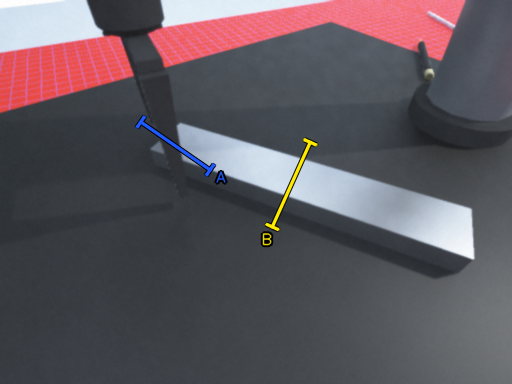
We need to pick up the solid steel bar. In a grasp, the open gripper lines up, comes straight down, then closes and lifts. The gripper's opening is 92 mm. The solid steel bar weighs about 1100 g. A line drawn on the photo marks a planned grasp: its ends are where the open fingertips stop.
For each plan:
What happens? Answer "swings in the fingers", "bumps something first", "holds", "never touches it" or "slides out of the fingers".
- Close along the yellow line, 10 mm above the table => holds
